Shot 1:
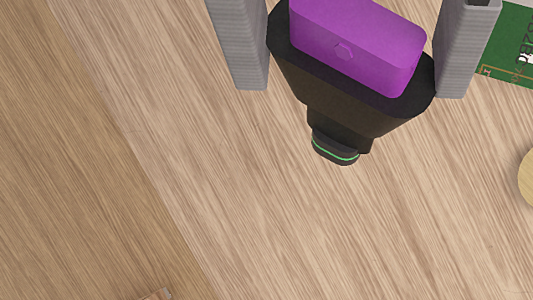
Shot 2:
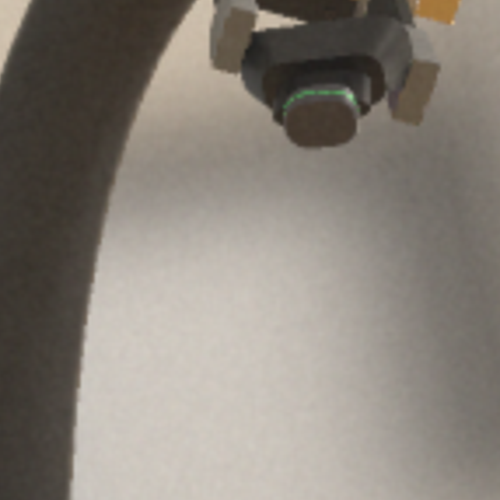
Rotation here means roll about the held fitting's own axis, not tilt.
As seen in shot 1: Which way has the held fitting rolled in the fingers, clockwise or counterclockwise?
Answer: Clockwise
